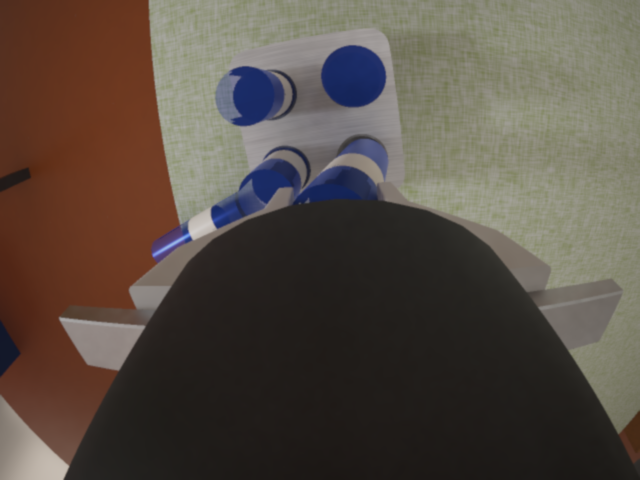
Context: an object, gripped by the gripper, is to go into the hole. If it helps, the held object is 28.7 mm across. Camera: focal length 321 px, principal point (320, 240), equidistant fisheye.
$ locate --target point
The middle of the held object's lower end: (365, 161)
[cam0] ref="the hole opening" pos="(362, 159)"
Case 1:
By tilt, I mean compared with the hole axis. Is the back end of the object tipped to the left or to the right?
left
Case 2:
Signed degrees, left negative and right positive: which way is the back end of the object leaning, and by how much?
-10°
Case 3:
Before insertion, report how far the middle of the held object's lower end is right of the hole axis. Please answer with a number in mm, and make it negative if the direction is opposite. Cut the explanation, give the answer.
+1.5
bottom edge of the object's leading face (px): (364, 181)
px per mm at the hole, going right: 1.6
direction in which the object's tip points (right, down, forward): [0.24, -0.43, 0.87]
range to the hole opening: 20.7 cm
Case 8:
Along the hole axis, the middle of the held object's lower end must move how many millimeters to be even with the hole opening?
Unclear when looking along the axis: about 2 to 24 mm. A look from the side would help.
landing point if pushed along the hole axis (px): (364, 159)
